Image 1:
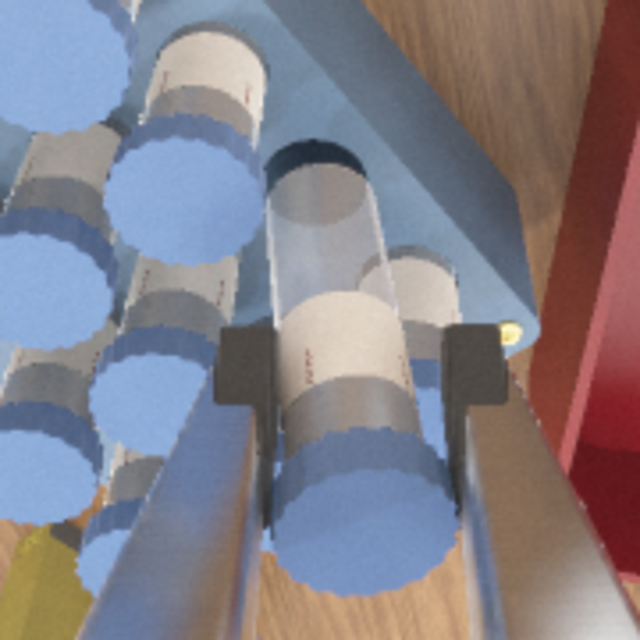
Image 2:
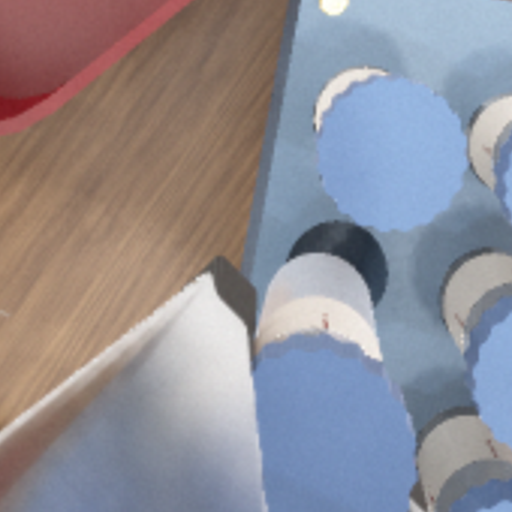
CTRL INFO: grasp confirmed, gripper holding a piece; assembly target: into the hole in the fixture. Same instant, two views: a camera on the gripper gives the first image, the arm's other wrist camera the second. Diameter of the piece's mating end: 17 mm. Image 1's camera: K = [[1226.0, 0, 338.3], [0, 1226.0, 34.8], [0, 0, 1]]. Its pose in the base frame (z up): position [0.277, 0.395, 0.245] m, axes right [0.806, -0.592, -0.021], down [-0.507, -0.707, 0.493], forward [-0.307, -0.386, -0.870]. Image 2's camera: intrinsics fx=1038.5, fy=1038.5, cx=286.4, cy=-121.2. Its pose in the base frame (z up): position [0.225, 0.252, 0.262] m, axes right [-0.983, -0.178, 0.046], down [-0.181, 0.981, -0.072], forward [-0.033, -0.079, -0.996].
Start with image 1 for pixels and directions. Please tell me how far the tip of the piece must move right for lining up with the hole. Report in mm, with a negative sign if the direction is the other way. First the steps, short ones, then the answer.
Leading end at [320, 204], hole at [314, 183]
Gap along the axis ≈ 11.2 mm
Pushed straight in, it lands at [322, 162]
Its miss has a component of 6.8 px right
Scale that way ≈ 6.11 px/mm
Offset = 6.8 / 6.11 = 1.1 mm
So: -1.1

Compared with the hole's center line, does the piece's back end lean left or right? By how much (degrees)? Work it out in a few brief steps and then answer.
Leading end at [320, 204]
50 mm back along its center line: [355, 458]
If it were straight, that would be at [305, 461]
The difference has a component of 49.6 px right
At about 8.37 px/mm, that's 49.6 / 8.37 = 5.9 mm
Its back end leans asin(5.9 / 50) = 7° that way, so its leading end points left
So: 7° right

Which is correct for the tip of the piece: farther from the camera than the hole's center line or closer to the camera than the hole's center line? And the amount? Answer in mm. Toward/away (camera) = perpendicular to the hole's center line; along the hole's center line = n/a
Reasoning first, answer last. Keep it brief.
Image 1: leading end at [320, 204], hole at [314, 183]
Image 2: leading end at [318, 307], hole at [336, 273]
Let g be the gap along the axis, d the offset away from image 1's camera, and s the offset to the right in image 1
s ≈ 1.1 mm
In image 1 it looks 3.2 mm out along the axis: 0.59 g + 0.8 d = 3.2
In image 2 it looks -4.4 mm across the axis (right is positive): 0.92 d - 0.39 s = -4.4
Solving: g = 11.3 mm, d = -4.3 mm
So: 4.3 mm closer
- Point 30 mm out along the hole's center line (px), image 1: [306, 308]
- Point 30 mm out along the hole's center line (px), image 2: [356, 338]
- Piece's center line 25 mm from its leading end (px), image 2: [316, 354]
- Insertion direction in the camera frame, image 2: [-0.05, 0.07, 1.00]
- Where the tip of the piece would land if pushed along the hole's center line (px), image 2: [313, 285]
